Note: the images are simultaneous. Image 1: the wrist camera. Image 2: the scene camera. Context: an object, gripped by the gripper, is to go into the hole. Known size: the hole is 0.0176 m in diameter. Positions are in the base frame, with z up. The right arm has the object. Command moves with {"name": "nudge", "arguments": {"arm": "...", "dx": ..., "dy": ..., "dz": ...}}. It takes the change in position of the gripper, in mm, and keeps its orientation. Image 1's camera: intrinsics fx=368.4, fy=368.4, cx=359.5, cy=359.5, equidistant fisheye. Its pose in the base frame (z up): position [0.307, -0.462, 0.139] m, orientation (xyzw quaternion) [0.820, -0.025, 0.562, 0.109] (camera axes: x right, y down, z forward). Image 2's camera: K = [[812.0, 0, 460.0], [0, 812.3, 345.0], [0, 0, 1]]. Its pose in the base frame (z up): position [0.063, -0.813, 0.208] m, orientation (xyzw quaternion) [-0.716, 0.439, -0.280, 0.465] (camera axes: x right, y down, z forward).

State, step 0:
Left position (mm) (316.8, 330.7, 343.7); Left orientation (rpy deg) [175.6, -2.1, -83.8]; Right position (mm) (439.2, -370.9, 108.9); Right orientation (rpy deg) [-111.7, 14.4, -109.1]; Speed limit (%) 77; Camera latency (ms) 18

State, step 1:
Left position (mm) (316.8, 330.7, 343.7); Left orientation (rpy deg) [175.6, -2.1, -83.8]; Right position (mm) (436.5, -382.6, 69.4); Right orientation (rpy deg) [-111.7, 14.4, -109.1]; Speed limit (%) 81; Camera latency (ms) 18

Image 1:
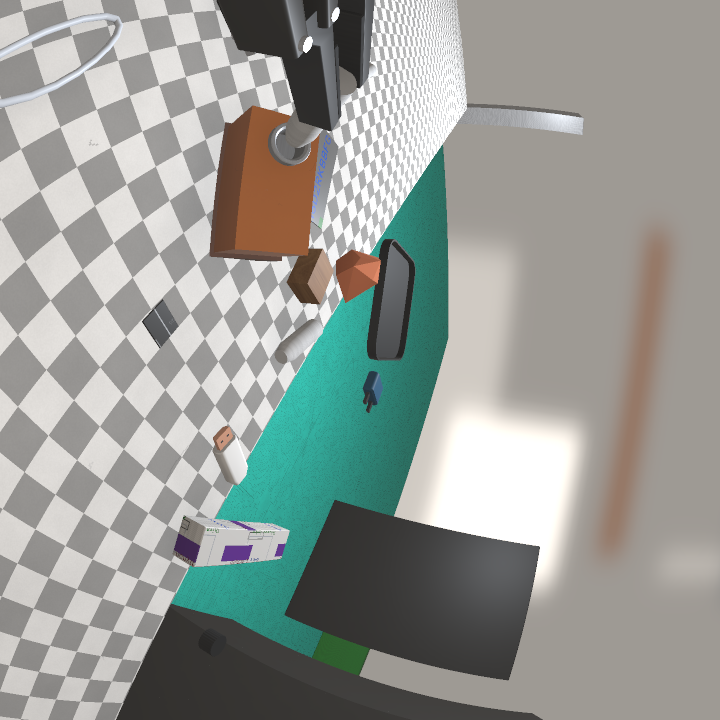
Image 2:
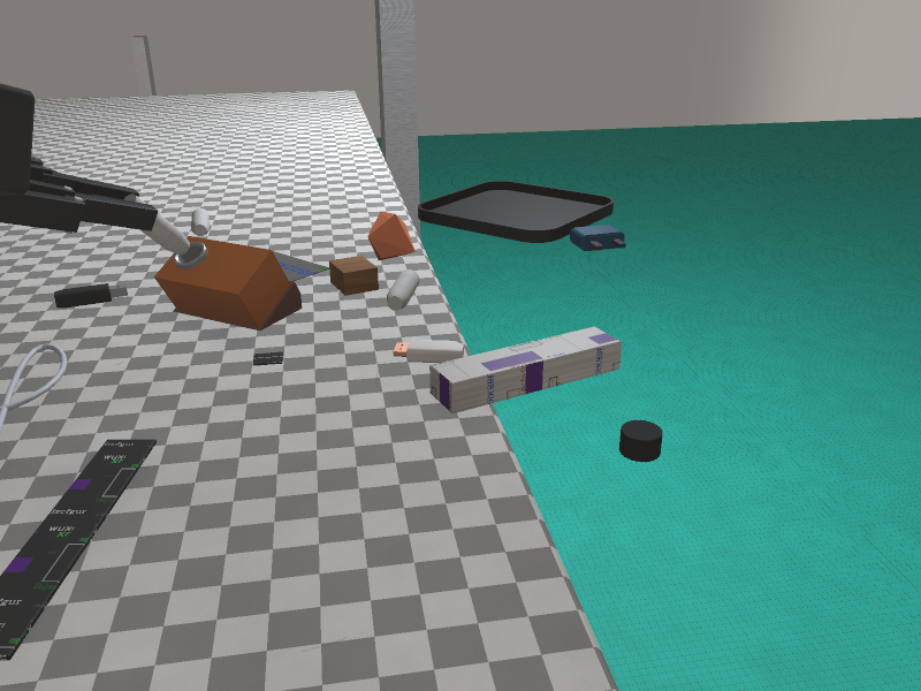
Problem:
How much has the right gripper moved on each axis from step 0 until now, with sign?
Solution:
(-2.7, -11.7, -39.5)
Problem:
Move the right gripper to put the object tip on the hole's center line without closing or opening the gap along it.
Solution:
{"name": "nudge", "arguments": {"arm": "right", "dx": 0.9, "dy": -0.5, "dz": 0.5}}
